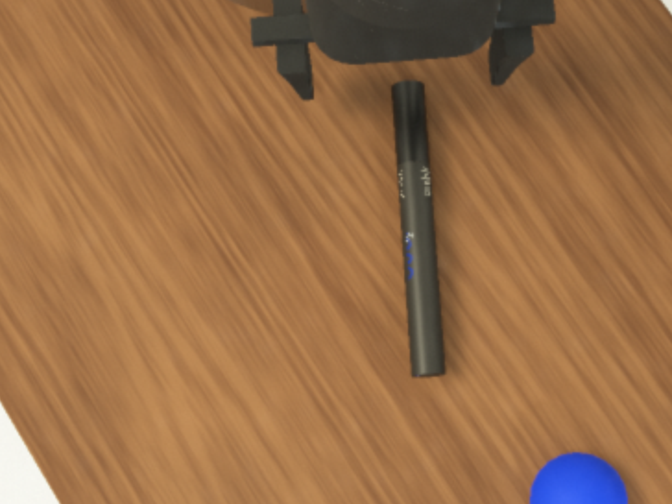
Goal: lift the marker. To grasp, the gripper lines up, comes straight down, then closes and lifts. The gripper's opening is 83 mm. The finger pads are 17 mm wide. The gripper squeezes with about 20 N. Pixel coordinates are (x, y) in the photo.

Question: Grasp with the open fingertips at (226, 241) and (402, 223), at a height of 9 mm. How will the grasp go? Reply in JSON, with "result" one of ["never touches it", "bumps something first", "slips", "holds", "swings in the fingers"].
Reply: {"result": "bumps something first"}
